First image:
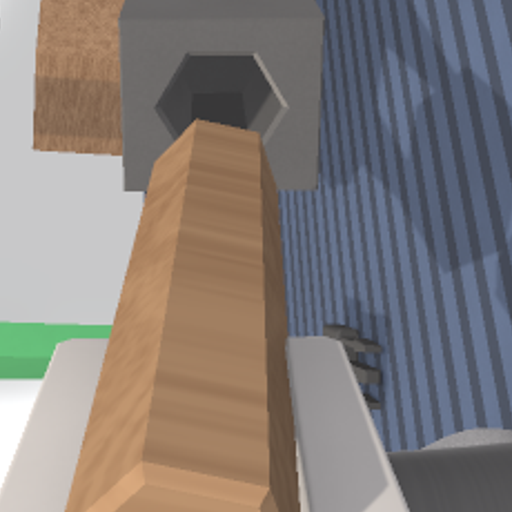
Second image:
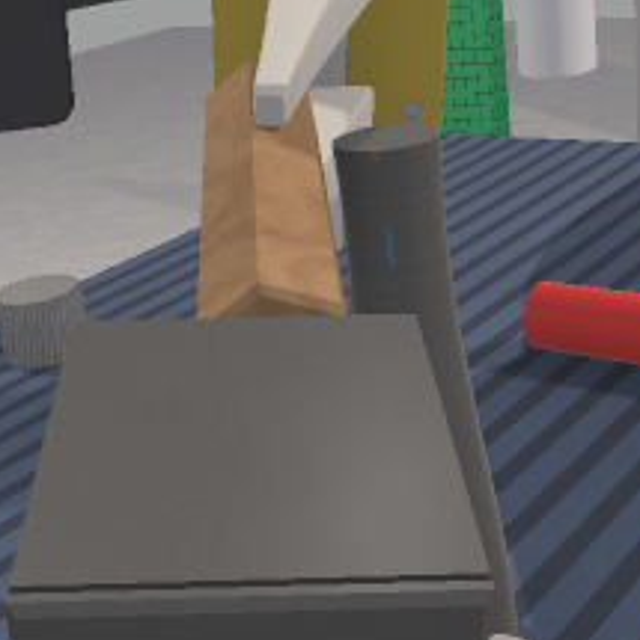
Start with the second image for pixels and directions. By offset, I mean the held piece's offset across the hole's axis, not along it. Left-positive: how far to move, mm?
4 mm
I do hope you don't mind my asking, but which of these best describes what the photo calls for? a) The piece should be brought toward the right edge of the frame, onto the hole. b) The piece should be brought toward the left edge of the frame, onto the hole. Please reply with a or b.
b
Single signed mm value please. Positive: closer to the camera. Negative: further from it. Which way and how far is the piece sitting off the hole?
1
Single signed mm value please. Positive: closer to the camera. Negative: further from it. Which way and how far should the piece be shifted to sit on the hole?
-1
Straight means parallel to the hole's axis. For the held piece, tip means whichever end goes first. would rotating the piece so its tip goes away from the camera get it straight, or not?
no
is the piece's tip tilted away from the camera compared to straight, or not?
yes
